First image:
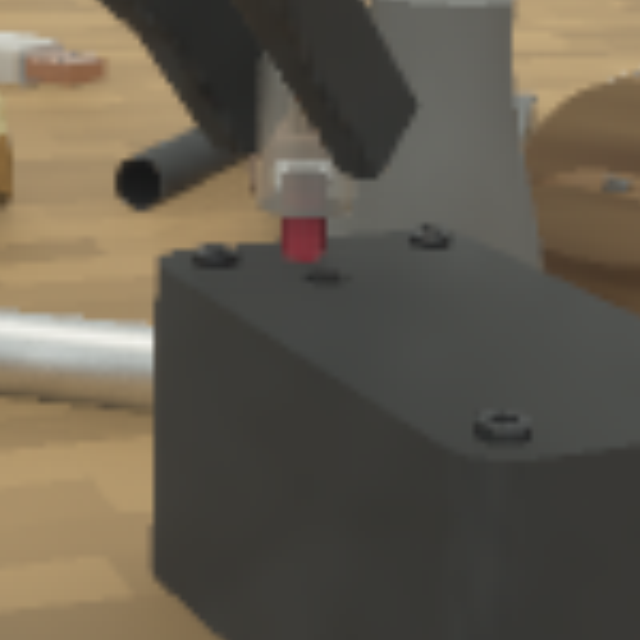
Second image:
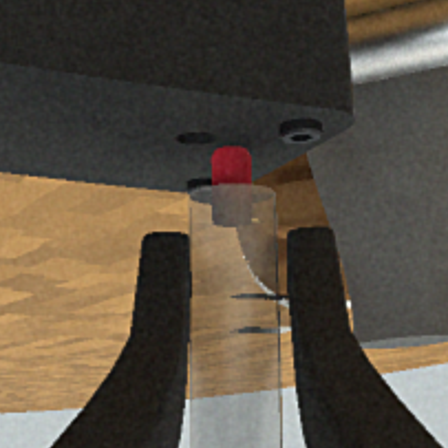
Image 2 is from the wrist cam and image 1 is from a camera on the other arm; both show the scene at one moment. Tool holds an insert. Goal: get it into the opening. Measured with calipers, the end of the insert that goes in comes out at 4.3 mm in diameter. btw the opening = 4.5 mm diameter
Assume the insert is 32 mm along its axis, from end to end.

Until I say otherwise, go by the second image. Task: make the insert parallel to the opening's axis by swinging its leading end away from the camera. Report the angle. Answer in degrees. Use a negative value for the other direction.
0
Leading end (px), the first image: [302, 256]
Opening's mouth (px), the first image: [326, 278]
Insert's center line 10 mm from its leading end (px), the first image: [306, 152]
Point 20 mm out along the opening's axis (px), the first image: [336, 65]
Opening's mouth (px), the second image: [196, 138]
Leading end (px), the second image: [230, 151]
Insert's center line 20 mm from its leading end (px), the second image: [235, 336]
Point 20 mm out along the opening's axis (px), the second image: [198, 324]
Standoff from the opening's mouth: 1 mm
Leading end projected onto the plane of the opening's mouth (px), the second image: [230, 140]
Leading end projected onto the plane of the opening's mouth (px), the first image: [302, 269]

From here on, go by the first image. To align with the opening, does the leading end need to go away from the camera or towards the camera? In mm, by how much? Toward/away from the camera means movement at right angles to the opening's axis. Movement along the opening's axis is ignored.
3 mm towards

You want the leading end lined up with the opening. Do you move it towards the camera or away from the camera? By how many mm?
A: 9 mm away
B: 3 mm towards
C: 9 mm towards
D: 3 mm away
B
